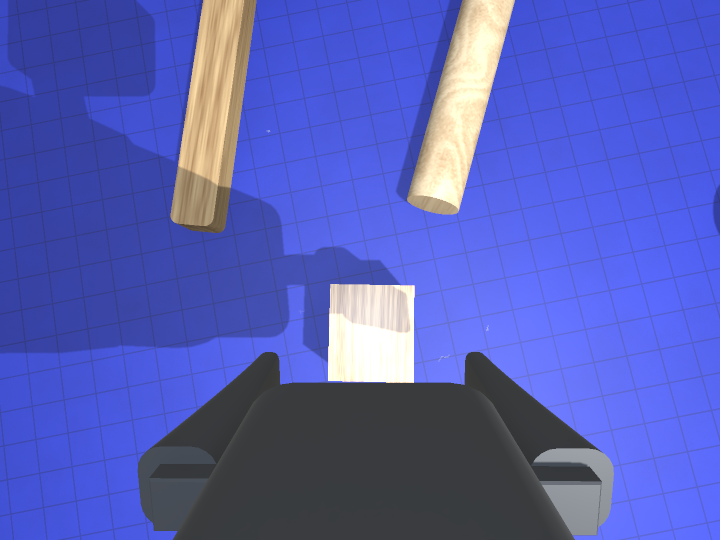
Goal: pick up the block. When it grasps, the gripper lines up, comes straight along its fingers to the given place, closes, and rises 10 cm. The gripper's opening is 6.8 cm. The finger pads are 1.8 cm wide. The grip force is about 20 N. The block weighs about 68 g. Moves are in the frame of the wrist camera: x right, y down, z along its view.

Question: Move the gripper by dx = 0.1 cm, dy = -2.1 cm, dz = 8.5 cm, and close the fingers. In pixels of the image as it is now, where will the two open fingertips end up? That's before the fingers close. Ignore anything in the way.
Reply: [310, 300] and [430, 300]

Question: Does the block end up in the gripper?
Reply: Yes.

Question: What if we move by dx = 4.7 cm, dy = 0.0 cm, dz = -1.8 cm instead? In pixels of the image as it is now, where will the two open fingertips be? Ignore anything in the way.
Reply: [413, 387] and [624, 388]

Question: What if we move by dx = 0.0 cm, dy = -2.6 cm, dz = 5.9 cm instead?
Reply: [301, 294] and [436, 293]
